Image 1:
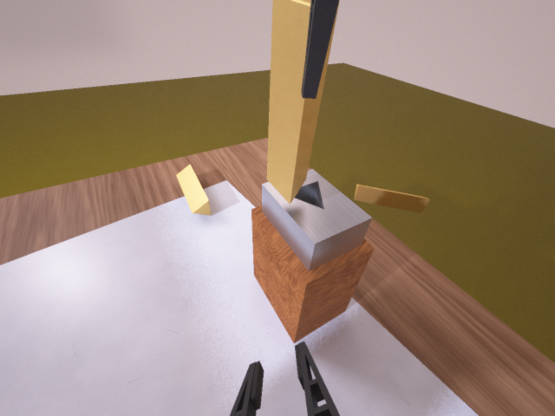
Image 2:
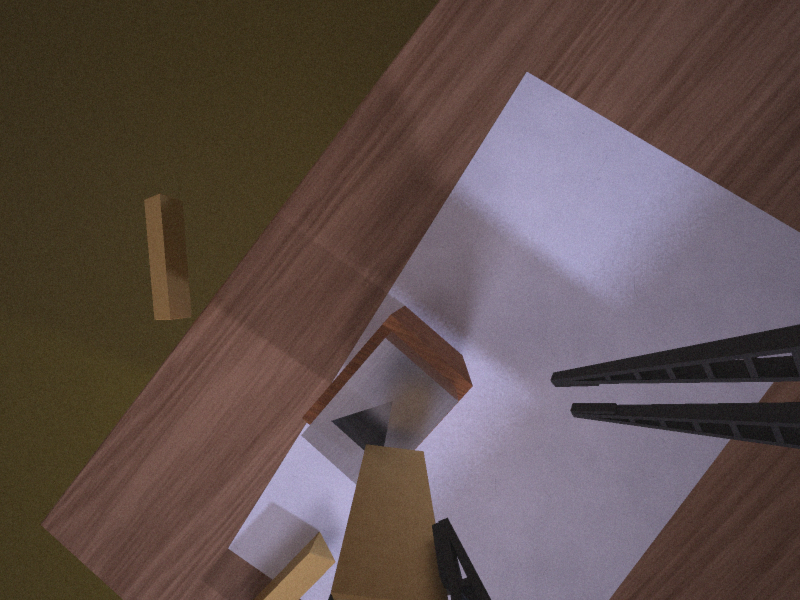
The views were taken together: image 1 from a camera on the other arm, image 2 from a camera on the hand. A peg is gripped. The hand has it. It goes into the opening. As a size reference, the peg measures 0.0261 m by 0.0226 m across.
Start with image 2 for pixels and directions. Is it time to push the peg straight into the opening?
Not yet. Swing the peg's rear end 4.3° left and 4.7° away from the camera, pivoting on its tip. Roll it 26.1° counterclockwise, as seen from its rear end. Shift the peg 16.4 mm left and 6.3 mm toward the camera. Then guide it straight in.
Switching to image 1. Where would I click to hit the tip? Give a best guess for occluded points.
(287,188)
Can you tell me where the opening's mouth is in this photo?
(307,193)
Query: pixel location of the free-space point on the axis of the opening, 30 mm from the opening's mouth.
(313,155)
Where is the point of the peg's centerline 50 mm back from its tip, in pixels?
(296,113)
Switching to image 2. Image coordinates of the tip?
(392,463)
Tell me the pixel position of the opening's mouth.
(367,429)
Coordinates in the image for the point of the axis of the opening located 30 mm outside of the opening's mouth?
(354,455)
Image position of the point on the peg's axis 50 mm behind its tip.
(390,524)
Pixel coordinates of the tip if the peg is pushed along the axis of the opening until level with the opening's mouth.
(395,453)
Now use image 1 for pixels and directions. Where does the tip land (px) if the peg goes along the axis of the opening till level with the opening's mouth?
(286,201)
